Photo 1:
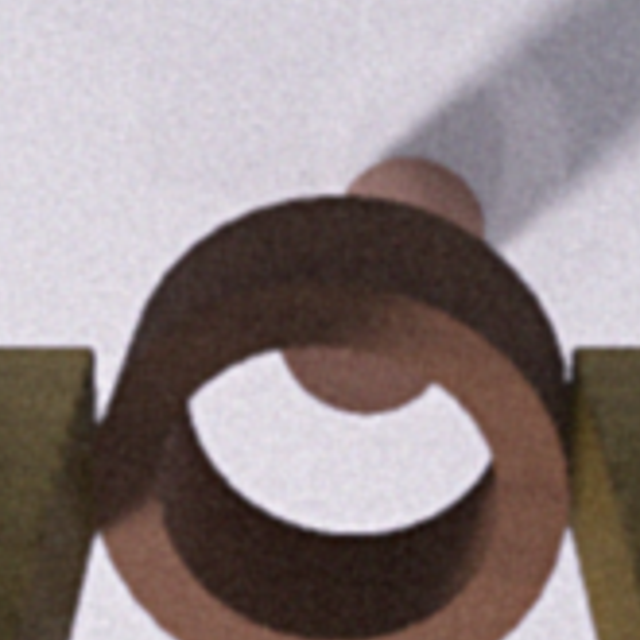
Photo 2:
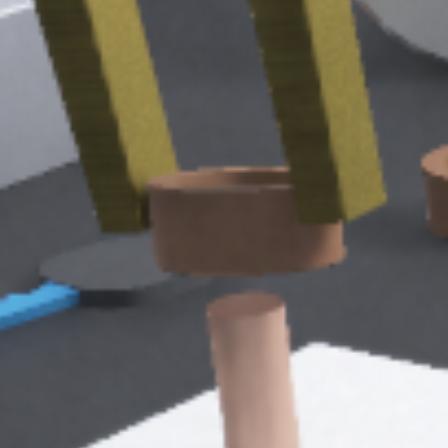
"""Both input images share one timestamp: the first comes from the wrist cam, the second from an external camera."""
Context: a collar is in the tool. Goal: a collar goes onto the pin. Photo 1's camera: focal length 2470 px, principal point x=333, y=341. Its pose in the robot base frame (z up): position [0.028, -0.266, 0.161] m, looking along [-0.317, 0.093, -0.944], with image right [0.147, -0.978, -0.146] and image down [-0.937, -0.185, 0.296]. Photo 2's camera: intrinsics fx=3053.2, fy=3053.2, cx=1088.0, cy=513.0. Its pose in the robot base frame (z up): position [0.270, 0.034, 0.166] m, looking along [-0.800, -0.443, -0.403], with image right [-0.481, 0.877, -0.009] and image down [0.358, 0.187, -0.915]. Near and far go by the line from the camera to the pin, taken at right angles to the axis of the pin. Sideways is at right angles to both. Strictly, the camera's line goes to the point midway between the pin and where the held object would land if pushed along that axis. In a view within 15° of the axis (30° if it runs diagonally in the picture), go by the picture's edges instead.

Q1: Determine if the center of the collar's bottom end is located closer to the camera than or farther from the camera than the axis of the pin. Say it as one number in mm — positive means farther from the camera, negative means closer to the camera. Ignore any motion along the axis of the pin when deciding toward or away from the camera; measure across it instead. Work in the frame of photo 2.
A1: 1.5

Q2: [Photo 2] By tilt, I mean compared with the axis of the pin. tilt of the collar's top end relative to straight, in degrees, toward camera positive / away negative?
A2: -9°

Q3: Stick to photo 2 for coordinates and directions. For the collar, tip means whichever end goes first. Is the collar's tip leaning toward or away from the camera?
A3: It's leaning toward the camera.

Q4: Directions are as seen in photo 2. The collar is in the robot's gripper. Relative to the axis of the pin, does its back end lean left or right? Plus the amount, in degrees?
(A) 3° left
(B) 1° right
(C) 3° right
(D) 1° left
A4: C

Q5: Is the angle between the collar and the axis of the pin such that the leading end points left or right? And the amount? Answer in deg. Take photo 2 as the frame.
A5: left, 3°

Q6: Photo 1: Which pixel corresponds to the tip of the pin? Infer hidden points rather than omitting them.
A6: x=362, y=333

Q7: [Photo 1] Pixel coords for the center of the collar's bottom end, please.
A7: x=346, y=396

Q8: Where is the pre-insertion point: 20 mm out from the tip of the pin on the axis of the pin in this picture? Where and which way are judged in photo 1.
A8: x=308, y=450

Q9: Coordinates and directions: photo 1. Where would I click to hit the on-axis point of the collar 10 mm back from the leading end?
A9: x=330, y=486

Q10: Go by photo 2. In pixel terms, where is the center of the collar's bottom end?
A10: x=249, y=262

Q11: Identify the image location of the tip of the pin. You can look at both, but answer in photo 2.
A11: x=245, y=305

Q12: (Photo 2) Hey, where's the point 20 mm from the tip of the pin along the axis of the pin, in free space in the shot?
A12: x=226, y=163

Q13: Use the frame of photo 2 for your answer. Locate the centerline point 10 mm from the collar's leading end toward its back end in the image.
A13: x=244, y=188

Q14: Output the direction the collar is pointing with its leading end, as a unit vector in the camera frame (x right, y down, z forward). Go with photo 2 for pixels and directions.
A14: [0.00, 0.97, 0.24]

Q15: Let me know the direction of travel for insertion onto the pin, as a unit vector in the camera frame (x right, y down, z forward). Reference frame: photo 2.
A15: [0.01, 0.91, 0.40]

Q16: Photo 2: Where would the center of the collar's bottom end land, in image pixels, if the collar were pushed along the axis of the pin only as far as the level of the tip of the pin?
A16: x=254, y=300

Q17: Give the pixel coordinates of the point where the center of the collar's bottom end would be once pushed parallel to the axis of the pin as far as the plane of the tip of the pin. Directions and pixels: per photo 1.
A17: x=360, y=366
